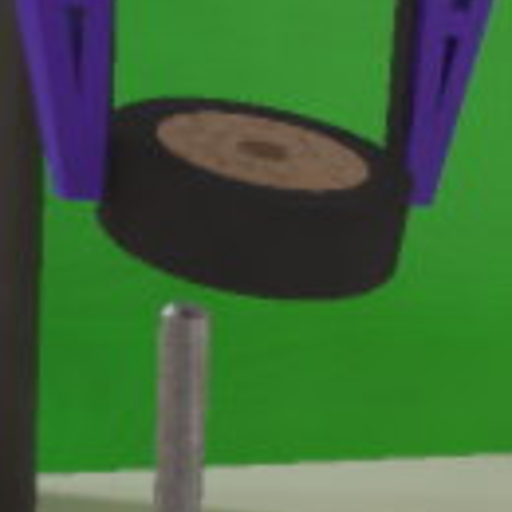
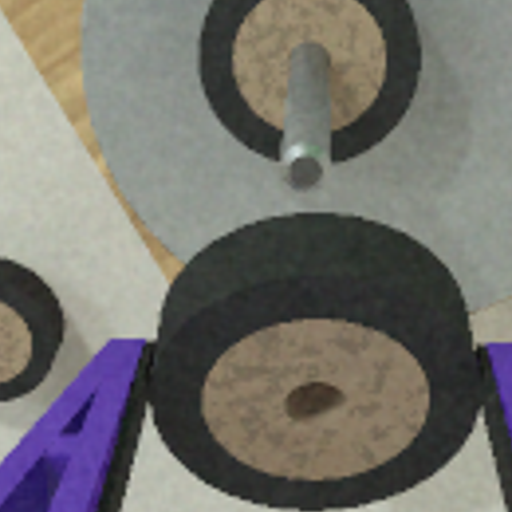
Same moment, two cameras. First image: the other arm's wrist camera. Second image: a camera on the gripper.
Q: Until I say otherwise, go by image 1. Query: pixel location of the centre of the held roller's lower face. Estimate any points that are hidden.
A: [248, 240]
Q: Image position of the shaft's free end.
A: [186, 304]
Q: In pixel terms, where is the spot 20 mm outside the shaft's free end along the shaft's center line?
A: [192, 161]
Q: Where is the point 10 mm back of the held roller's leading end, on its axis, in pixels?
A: [261, 168]
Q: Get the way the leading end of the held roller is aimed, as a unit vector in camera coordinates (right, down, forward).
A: [-0.24, 0.86, 0.44]
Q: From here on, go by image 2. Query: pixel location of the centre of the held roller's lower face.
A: [313, 333]
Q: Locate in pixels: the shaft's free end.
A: [305, 171]
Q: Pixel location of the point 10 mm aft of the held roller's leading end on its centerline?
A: [315, 389]
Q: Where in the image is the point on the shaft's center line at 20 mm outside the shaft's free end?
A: [303, 234]
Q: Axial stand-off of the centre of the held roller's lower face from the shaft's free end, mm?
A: 12.4 mm
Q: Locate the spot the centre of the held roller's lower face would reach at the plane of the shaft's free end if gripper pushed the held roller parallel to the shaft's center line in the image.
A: [314, 289]
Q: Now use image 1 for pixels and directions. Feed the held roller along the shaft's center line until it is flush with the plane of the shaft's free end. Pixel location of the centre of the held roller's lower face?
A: [243, 333]
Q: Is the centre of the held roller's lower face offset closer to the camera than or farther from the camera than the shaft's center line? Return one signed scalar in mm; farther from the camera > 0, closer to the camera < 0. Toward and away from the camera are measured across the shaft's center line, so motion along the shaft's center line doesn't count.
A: -15.5
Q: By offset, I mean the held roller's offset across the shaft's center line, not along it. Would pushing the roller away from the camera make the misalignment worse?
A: No
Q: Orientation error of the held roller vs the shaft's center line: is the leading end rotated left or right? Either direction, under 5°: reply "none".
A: left
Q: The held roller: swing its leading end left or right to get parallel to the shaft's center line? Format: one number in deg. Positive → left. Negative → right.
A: -6
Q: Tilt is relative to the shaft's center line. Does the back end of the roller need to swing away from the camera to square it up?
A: Yes
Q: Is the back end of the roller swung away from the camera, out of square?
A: No
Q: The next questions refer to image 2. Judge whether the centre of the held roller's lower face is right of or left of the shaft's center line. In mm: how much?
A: right, 1.5 mm
